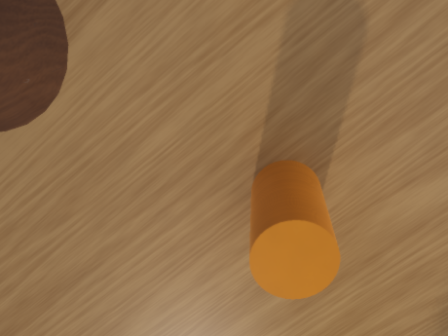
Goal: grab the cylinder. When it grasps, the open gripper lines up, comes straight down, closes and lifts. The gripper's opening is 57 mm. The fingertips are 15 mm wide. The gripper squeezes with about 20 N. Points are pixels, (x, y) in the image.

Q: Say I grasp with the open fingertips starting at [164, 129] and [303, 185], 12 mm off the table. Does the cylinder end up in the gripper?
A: No.
